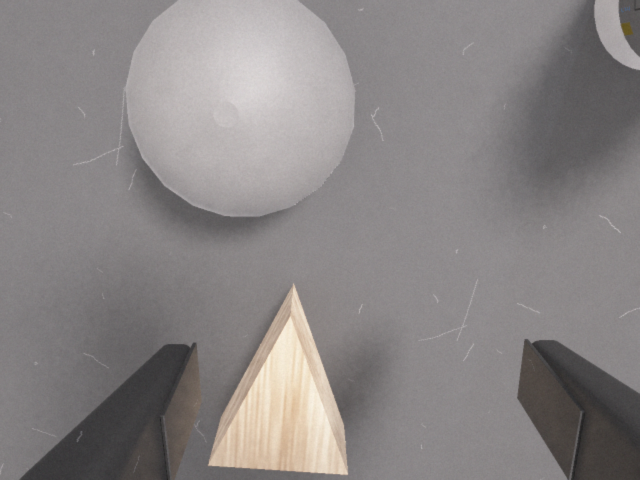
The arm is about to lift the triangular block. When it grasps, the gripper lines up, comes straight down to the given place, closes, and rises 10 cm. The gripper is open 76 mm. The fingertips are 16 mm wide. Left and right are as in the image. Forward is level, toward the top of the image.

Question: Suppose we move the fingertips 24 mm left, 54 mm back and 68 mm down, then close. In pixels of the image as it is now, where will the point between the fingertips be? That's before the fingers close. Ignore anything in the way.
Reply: [281, 397]

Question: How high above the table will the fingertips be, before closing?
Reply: 17 mm

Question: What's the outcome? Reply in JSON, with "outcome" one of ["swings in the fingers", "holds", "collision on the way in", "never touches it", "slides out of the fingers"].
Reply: {"outcome": "holds"}

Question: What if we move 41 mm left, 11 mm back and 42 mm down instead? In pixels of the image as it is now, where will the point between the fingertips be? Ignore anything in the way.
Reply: [221, 329]

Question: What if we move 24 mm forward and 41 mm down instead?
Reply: [350, 226]

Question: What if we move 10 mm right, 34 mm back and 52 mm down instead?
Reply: [374, 373]

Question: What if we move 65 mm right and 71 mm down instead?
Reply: [521, 264]

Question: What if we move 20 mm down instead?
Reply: [354, 330]

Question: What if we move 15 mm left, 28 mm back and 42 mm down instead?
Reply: [301, 377]

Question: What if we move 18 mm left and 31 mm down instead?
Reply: [291, 313]

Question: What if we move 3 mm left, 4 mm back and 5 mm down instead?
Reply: [345, 373]
